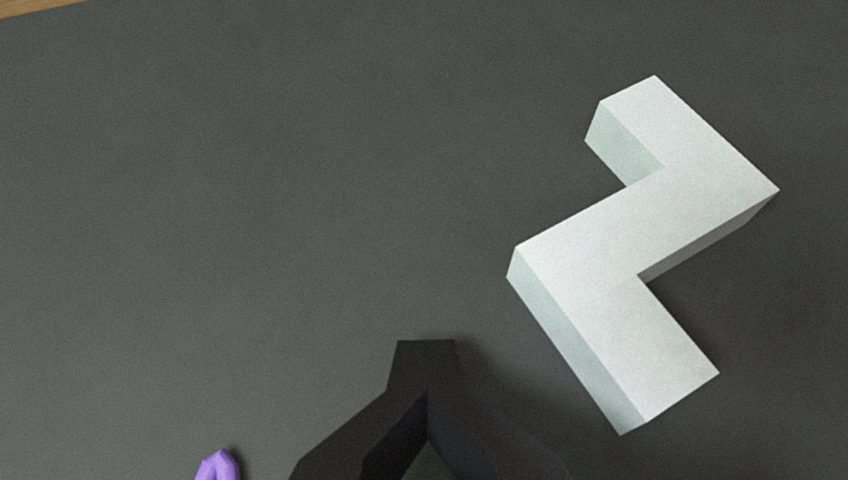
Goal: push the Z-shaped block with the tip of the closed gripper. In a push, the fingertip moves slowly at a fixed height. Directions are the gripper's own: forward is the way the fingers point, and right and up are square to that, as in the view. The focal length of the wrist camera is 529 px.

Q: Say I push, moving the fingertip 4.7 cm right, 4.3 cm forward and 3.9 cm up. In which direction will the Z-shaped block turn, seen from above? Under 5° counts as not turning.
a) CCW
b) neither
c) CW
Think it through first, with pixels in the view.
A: The push goes from (426, 363) to (553, 200).
In the view, it goes mostly up.
The center of mass is at (639, 234). Projected to the push's height, it's at (635, 240).
The push's line passes left of the center of mass.
Pushing up, left of the center of mass, turns it clockwise.
Answer: c
